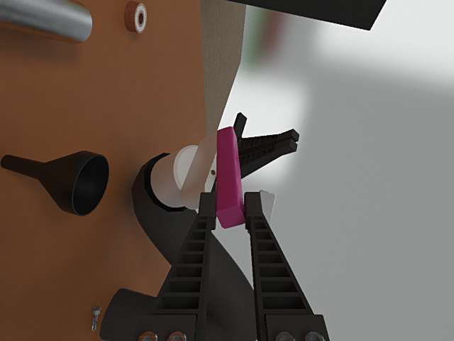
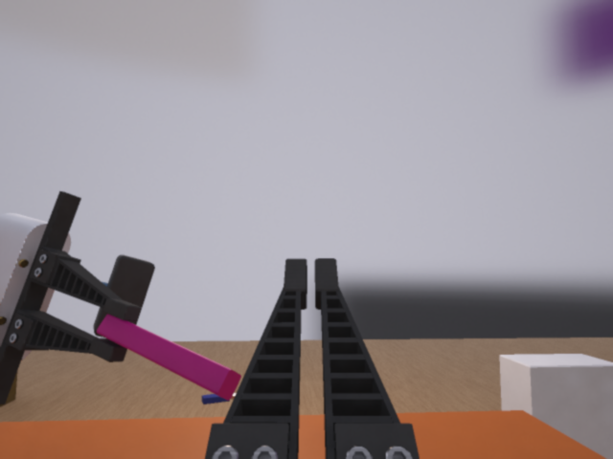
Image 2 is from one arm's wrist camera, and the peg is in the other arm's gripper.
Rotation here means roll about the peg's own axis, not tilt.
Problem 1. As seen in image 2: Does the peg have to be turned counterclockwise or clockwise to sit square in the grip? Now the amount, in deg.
Counterclockwise, 18°

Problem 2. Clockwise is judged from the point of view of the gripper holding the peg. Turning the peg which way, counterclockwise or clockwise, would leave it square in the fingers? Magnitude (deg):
Clockwise, 18°

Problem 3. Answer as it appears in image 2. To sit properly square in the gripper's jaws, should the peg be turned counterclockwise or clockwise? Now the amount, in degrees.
Counterclockwise, 18°

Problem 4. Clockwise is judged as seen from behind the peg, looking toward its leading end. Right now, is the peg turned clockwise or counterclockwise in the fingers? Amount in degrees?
Counterclockwise, 18°
